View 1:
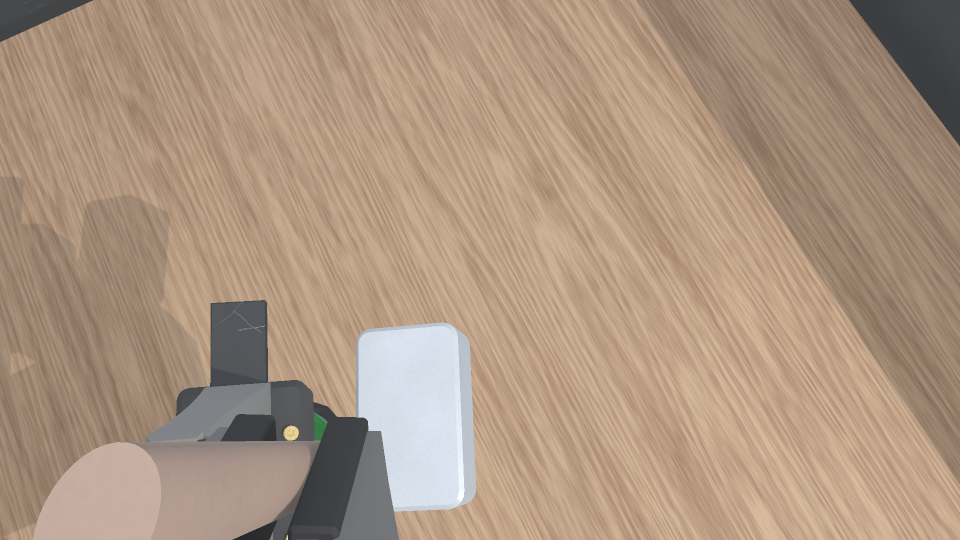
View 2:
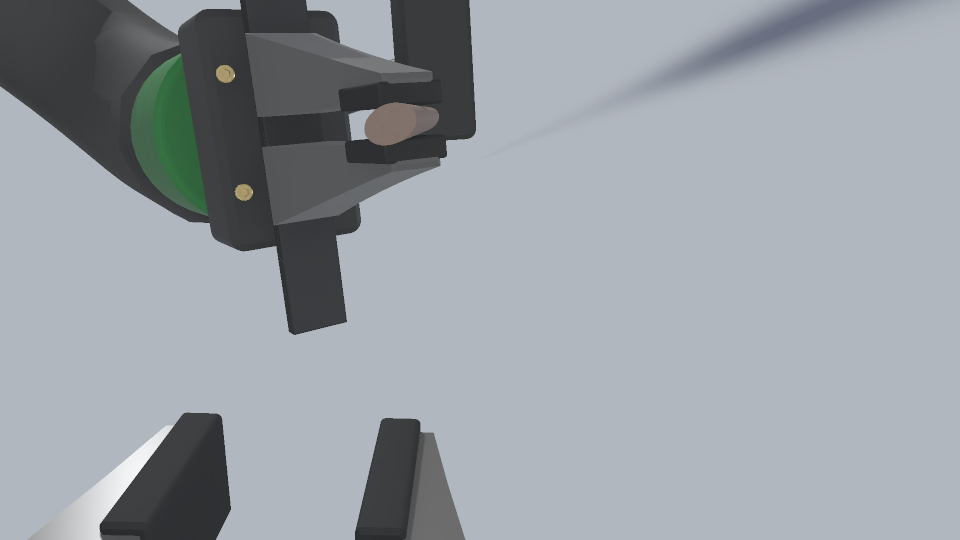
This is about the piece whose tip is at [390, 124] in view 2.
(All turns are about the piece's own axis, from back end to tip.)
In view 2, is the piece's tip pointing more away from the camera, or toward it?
Toward
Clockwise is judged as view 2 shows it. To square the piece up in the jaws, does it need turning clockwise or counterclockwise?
Clockwise
